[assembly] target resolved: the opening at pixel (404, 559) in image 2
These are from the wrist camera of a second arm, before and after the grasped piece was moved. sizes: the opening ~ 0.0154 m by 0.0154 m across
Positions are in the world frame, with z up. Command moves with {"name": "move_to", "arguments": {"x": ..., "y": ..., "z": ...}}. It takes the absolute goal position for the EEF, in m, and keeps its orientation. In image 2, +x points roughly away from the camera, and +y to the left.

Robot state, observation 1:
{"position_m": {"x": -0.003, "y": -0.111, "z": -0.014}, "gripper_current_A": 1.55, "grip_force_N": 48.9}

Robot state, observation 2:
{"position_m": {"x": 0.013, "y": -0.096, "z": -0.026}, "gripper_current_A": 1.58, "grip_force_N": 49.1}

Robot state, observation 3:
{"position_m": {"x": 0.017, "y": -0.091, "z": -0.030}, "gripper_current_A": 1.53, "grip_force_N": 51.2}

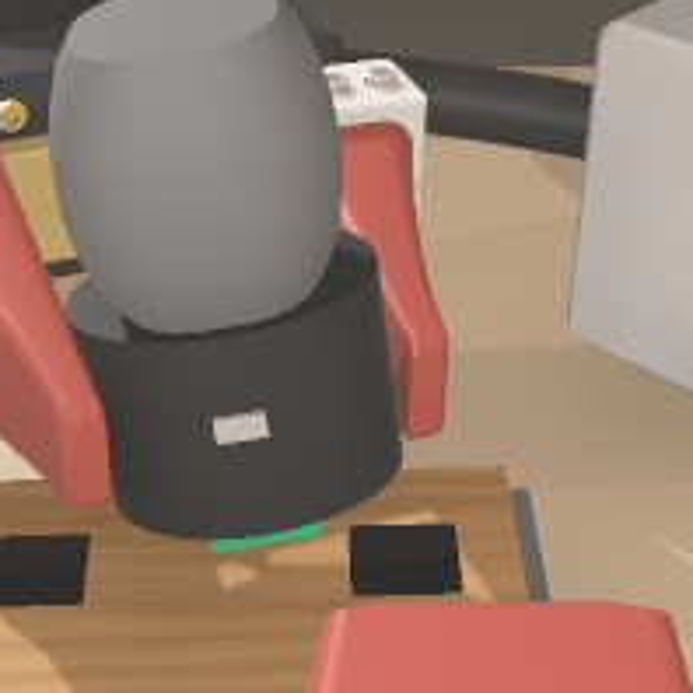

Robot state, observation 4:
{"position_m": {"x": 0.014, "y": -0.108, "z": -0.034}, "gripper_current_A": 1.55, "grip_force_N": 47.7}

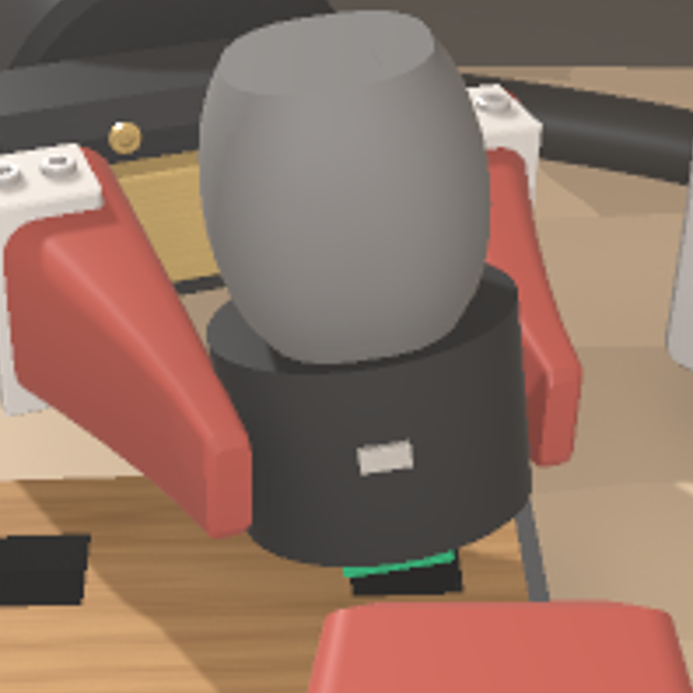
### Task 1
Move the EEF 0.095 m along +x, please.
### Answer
{"name": "move_to", "arguments": {"x": 0.109, "y": -0.108, "z": -0.034}}
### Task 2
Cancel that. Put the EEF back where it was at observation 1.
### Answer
{"name": "move_to", "arguments": {"x": -0.003, "y": -0.111, "z": -0.014}}
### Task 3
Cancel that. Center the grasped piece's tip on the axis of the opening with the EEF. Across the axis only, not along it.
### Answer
{"name": "move_to", "arguments": {"x": 0.014, "y": -0.110, "z": -0.034}}
